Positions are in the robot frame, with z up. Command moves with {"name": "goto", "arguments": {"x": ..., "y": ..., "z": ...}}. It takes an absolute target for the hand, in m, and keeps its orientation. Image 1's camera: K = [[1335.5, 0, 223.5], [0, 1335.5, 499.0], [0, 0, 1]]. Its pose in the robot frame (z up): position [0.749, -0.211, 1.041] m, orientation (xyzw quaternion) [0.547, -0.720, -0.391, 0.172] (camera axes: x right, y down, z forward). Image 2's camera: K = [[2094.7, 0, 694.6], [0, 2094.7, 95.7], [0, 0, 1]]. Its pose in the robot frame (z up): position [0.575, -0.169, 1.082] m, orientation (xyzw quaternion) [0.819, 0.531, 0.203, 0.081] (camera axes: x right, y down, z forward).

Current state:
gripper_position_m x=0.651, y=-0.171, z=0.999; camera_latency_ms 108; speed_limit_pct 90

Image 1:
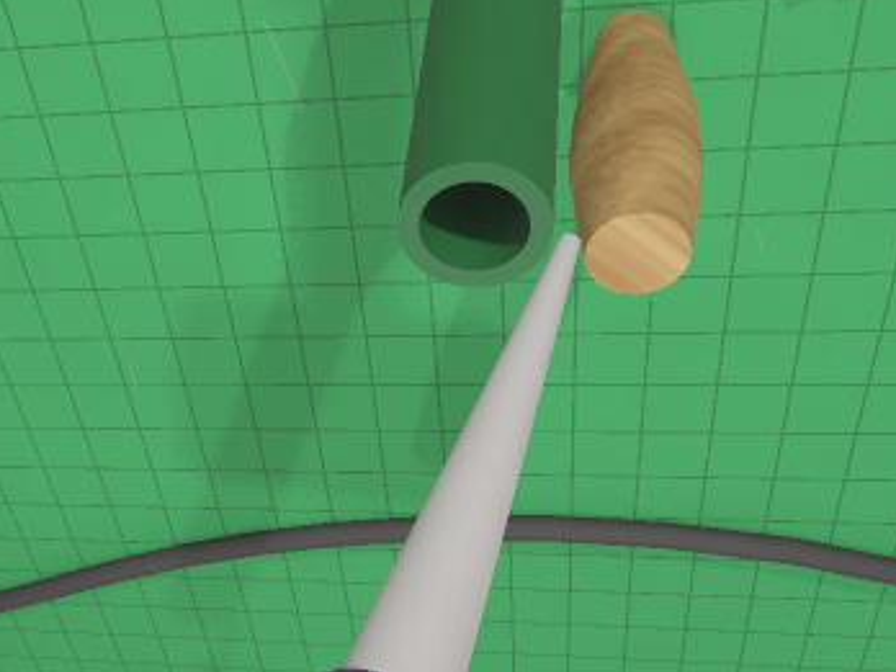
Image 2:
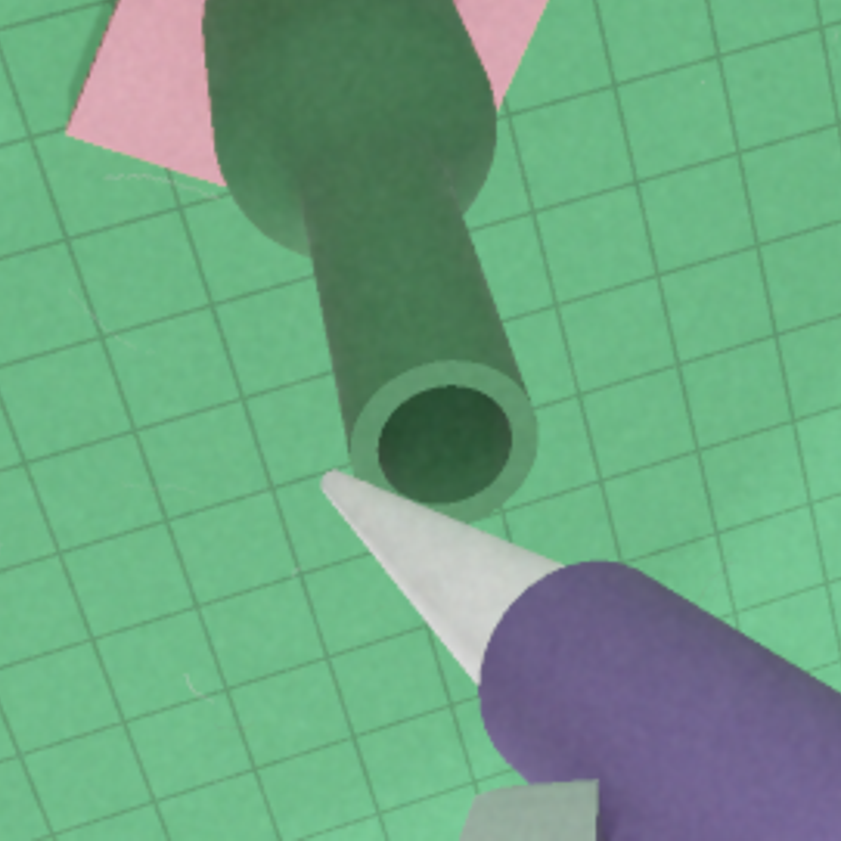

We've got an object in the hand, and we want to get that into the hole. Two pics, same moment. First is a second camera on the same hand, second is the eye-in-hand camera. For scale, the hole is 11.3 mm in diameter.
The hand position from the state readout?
x=0.651, y=-0.171, z=0.999

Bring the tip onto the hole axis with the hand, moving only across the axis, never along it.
{"name": "goto", "arguments": {"x": 0.653, "y": -0.162, "z": 0.999}}

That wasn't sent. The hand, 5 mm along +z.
{"name": "goto", "arguments": {"x": 0.651, "y": -0.171, "z": 1.004}}
